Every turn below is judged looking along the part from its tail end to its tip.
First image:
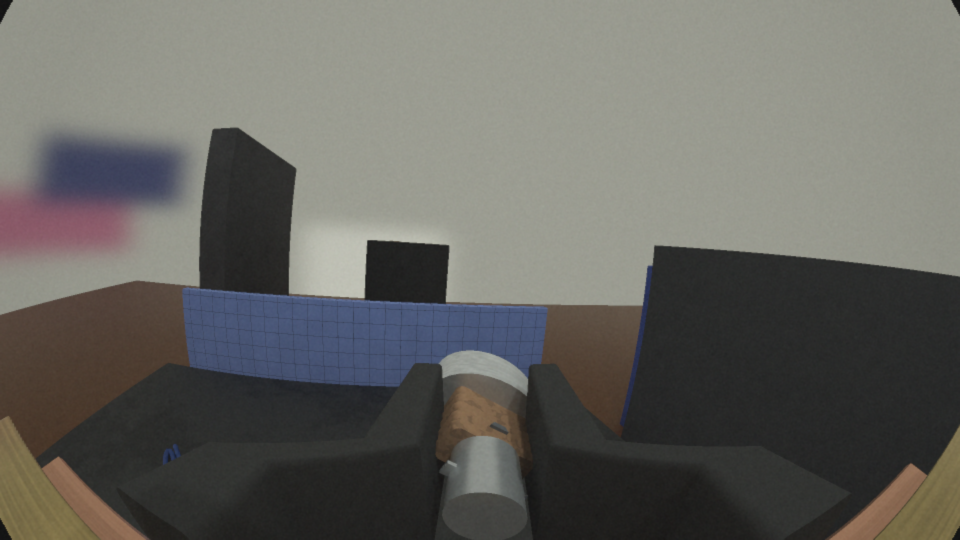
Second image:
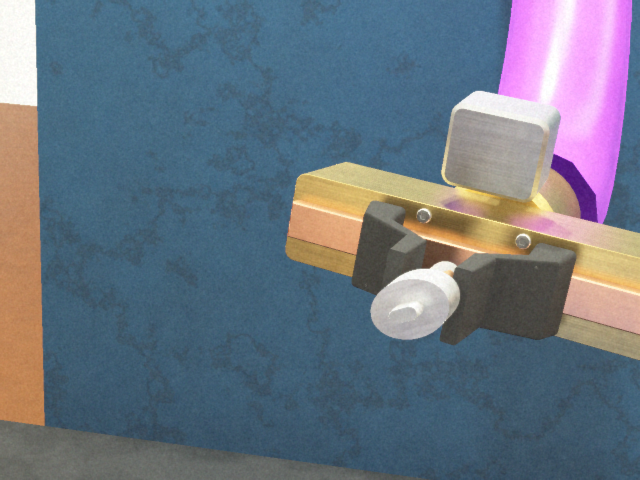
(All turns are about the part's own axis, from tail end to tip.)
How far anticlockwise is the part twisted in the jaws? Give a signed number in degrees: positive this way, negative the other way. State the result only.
-32
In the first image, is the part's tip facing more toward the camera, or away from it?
away
